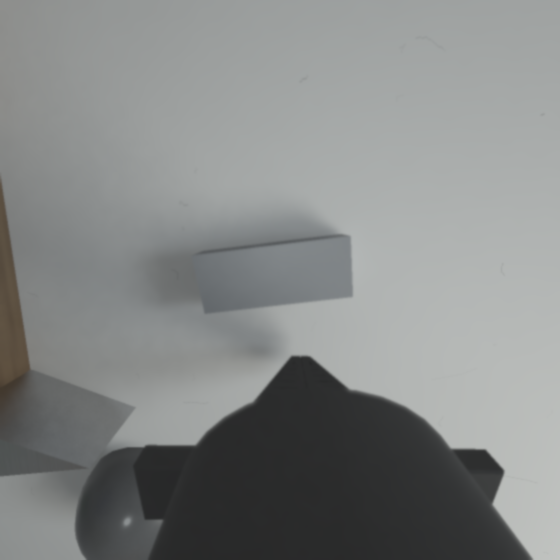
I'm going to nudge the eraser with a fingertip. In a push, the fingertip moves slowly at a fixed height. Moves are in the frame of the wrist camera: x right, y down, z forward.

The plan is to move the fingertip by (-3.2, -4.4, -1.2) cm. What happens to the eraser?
It slides, and turns clockwise by about 35° (seen from above).
